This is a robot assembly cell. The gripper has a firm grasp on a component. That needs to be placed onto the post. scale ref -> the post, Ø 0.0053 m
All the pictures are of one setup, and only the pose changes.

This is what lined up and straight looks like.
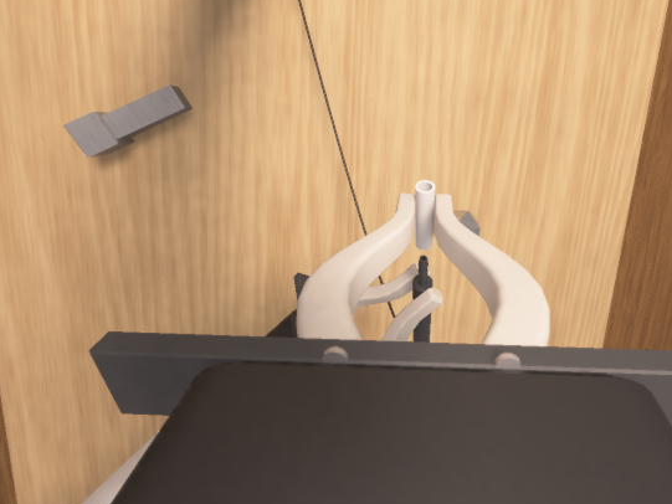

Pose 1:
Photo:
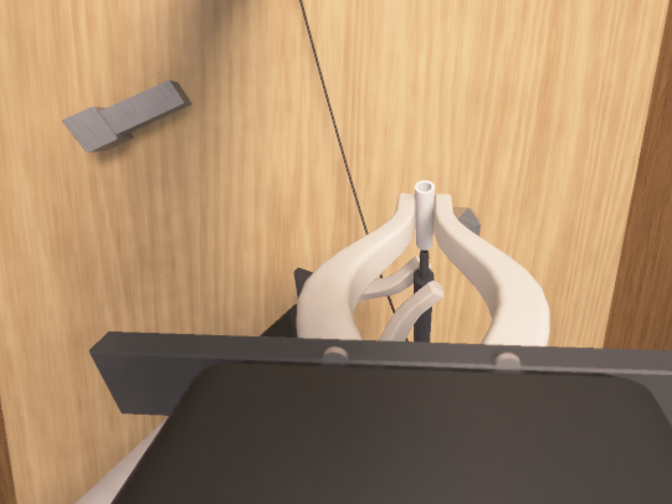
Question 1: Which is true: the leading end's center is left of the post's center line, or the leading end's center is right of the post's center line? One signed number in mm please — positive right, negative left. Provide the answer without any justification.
-0.1

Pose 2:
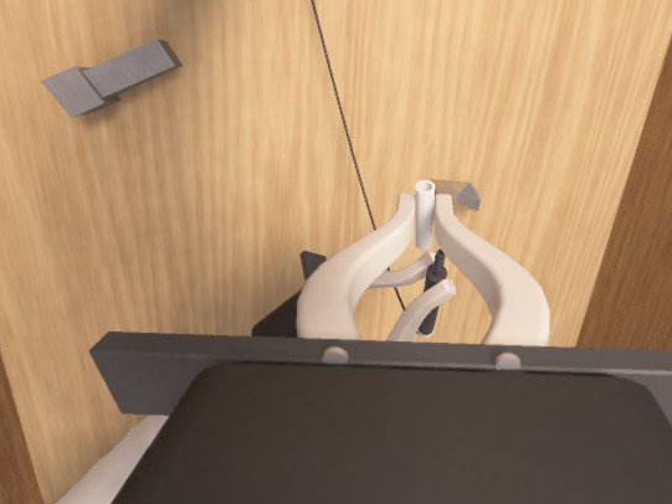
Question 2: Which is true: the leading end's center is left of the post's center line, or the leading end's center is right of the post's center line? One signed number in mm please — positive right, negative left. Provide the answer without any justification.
-8.8

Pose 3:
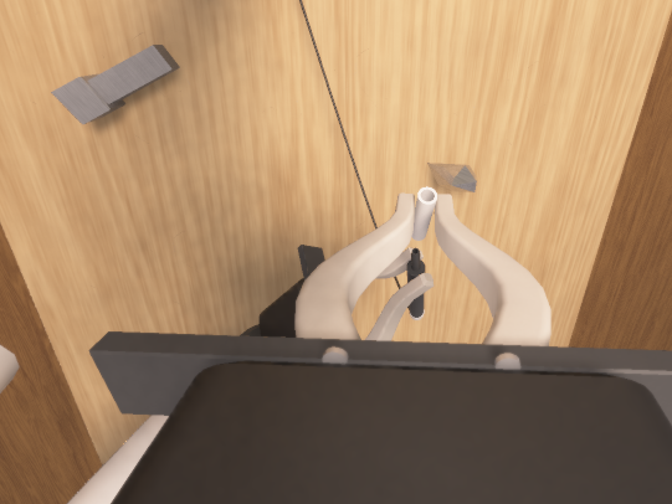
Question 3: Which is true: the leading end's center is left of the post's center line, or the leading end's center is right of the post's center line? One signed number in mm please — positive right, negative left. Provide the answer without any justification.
1.4
